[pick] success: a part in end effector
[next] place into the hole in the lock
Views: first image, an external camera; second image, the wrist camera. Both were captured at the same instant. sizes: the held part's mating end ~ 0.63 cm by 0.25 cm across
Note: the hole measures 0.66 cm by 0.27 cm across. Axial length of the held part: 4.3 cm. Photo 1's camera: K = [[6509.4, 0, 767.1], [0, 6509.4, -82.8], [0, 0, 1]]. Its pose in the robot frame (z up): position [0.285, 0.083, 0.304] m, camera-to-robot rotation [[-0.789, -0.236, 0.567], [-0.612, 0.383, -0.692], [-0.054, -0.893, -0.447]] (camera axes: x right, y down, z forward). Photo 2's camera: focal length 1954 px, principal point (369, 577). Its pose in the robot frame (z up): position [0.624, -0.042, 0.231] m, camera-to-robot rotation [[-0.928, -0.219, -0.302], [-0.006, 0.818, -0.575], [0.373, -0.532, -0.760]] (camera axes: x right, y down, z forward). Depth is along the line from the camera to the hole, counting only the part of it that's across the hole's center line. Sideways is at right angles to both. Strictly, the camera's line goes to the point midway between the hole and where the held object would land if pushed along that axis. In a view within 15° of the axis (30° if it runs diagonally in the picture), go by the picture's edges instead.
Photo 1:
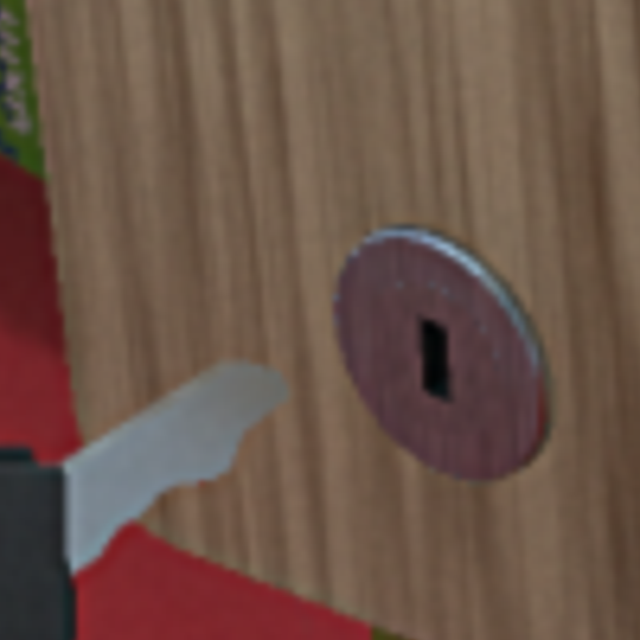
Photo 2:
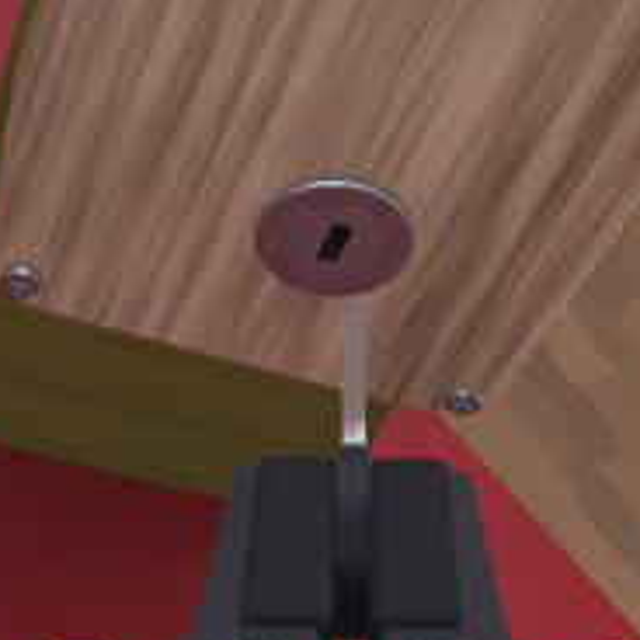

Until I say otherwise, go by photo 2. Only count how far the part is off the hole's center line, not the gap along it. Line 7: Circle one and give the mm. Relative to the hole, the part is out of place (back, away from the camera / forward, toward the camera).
Forward, toward the camera, 6 mm
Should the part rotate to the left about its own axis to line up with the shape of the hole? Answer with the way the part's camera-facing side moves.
no
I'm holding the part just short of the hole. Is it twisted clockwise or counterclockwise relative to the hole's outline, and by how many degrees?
Counterclockwise, 21 degrees.
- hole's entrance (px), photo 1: (435, 359)
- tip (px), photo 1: (274, 384)
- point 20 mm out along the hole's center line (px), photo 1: (251, 481)
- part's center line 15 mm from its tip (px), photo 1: (128, 479)
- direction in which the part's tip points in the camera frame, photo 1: [0.61, -0.38, 0.69]
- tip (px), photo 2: (355, 312)
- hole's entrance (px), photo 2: (334, 243)
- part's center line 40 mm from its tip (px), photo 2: (351, 592)
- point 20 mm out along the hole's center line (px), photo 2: (331, 364)
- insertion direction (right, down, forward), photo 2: [0.01, -0.82, 0.58]
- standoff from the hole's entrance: 17 mm
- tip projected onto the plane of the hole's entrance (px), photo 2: (356, 208)
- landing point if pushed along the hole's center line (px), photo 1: (432, 281)
